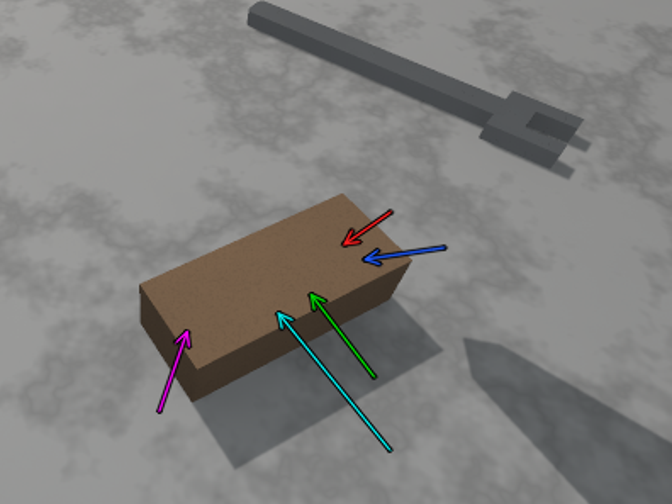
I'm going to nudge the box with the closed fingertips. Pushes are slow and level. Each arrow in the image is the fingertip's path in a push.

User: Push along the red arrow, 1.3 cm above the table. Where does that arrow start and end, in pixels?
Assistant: From (390, 212) to (344, 244)

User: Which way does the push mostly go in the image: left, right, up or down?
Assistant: left

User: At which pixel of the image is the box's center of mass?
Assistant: (271, 292)

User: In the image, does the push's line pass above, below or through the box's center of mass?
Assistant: Through it

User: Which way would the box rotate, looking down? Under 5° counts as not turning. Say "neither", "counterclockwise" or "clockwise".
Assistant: neither
